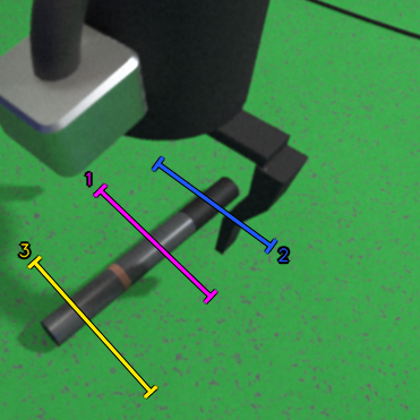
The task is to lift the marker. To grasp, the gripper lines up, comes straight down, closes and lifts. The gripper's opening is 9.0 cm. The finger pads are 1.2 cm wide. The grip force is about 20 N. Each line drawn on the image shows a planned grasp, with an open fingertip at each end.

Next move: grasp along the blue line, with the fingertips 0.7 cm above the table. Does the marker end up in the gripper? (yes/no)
yes
